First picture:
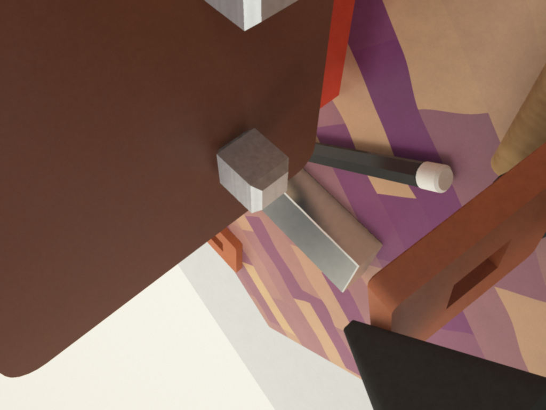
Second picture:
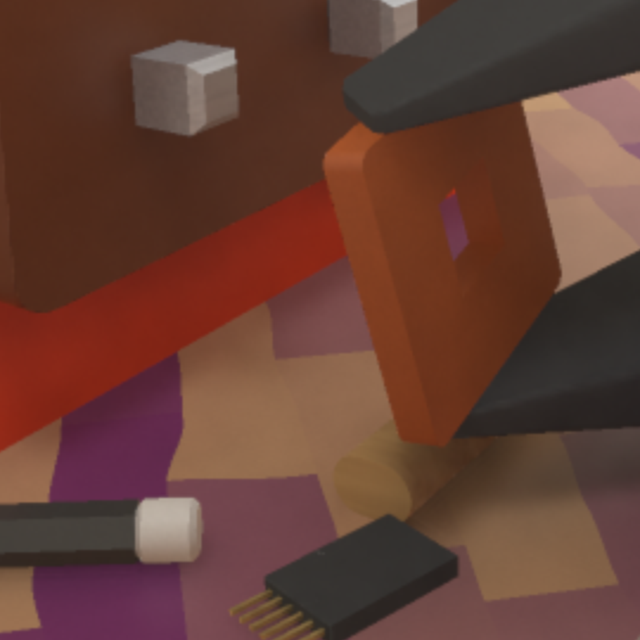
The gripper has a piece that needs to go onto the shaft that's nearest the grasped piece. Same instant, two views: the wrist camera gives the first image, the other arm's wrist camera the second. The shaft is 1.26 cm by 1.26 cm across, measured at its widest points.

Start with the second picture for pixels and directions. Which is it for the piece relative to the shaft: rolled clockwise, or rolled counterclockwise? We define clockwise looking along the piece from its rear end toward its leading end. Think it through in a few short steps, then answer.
Across its leading end, its midline runs from [399, 84] to [469, 356]
Matched to the shaft, that would run from [413, 74] to [457, 370]
So it's rolled about 11° counterclockwise
So: counterclockwise
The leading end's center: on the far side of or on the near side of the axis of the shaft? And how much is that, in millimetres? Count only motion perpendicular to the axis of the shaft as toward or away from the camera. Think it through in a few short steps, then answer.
The second picture: leading end at [435, 224], shaft at [221, 93]
The first picture: leading end at [454, 253], shaft at [275, 190]
Let g be the gap along the axis, d the offset away from the second picture's camera, and s the offset downward in the second picture
s ≈ 14.6 mm
In the second picture it looks 37.9 mm out along the axis: 0.77 g + 0.64 d - 0.02 s = 37.9
In the first picture it looks 39.9 mm out along the axis: 0.92 g - 0.27 d + 0.29 s = 39.9
Solving: g = 41.6 mm, d = 9.6 mm
So: far side, 9.6 mm
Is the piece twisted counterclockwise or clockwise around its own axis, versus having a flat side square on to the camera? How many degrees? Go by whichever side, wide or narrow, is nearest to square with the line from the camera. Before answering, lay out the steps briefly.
Across its leading end, its midline runs from [399, 84] to [469, 356]
Square to the camera, that would run from [439, 70] to [431, 382]
So it's rolled about 30° counterclockwise
So: counterclockwise, 30°
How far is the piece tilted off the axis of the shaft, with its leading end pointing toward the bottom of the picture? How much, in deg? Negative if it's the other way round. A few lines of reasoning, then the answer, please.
Leading end at [435, 224]
10 mm back along its center line: [490, 226]
If it were straight, that would be at [488, 235]
The difference has a component of 9.7 px toward the top of the picture
At about 6.36 px/mm, that's 9.7 / 6.36 = 1.5 mm
Its rear end leans asin(1.5 / 10) = 9° that way, so its leading end points toward the bottom of the picture
So: 9
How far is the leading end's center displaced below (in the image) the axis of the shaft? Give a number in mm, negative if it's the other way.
14.6
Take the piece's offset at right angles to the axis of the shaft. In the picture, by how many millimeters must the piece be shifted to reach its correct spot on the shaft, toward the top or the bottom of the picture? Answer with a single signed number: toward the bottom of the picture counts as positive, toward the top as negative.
-14.6 mm
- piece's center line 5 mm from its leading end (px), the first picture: [471, 269]
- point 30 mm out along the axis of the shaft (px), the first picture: [363, 271]
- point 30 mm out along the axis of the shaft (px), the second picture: [361, 117]
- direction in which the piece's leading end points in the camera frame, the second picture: [-0.85, 0.05, 0.53]
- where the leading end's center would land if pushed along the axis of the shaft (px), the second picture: [238, 181]
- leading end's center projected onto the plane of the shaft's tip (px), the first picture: [324, 146]
